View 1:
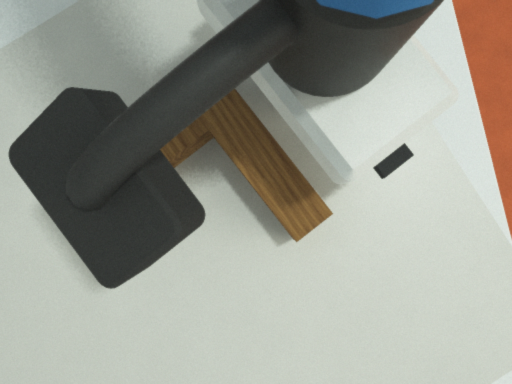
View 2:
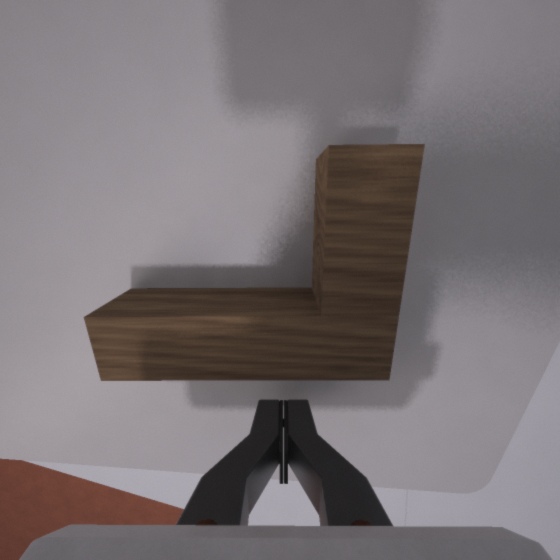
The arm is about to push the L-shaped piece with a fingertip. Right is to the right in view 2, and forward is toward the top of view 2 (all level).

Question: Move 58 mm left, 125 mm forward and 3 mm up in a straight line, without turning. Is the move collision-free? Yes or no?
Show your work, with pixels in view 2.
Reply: Path of the gripper's tip: (283, 414) to (74, 66)
Height above the table: 10 mm to 13 mm
After 25 mm, a finger hits the L-shaped piece at (255, 354).
Answer: No
